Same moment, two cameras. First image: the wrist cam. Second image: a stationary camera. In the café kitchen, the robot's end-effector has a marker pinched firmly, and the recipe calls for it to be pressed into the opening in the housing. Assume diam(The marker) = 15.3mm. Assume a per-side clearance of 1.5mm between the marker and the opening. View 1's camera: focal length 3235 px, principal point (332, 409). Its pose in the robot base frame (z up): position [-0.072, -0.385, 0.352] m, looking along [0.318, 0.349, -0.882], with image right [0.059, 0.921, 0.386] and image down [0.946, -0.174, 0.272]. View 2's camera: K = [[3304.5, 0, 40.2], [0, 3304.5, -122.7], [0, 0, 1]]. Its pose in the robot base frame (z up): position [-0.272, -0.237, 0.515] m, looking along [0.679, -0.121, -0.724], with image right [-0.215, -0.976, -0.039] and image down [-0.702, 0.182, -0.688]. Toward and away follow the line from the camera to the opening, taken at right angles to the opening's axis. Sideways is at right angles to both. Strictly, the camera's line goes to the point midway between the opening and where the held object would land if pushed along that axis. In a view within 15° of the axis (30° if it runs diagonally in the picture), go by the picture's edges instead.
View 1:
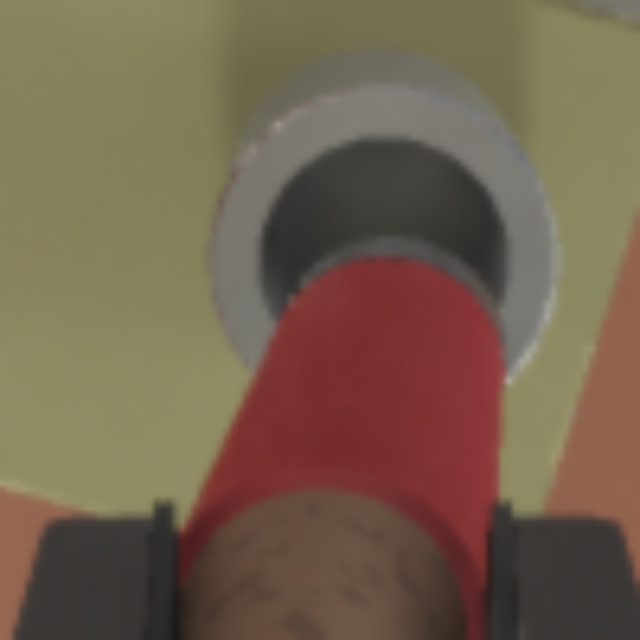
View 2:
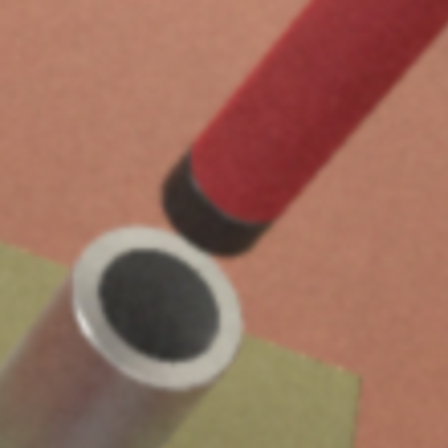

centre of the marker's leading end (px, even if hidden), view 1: (392, 347)
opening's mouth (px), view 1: (383, 262)
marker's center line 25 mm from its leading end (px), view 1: (374, 420)
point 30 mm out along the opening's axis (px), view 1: (391, 322)
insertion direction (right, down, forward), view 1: [0.00, -0.17, 0.98]
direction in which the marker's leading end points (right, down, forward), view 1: [0.06, -0.19, 0.98]
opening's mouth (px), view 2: (159, 304)
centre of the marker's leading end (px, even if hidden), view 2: (207, 213)
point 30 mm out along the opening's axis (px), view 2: (247, 191)
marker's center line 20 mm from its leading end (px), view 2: (276, 132)
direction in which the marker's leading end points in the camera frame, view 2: [-0.42, 0.60, 0.68]
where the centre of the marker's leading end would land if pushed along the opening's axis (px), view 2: (154, 283)
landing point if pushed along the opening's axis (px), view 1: (387, 308)
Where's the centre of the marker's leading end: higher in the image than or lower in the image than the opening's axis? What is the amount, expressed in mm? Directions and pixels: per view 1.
3.4 mm lower
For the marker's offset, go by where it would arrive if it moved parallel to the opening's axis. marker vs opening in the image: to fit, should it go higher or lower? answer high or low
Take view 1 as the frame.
high
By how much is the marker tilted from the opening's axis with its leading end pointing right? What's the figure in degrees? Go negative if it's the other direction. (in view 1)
+4
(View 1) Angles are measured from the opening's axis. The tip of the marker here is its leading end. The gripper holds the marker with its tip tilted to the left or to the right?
The tip is tilted to the right.
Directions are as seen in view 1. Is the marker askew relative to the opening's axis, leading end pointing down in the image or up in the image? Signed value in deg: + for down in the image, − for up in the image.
-1
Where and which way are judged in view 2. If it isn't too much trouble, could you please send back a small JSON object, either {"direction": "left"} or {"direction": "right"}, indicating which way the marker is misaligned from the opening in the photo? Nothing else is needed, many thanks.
{"direction": "left"}
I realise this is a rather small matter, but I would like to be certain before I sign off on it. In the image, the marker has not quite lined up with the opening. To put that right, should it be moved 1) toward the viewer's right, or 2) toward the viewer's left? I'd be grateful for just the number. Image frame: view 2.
1
